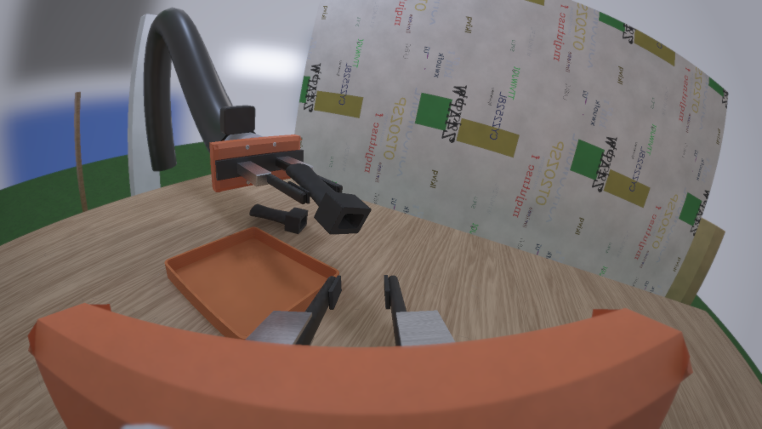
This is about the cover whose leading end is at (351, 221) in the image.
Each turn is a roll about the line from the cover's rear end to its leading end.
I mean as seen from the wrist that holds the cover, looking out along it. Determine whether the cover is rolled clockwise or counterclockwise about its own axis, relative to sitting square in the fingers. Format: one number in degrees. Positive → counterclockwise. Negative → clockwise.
+17
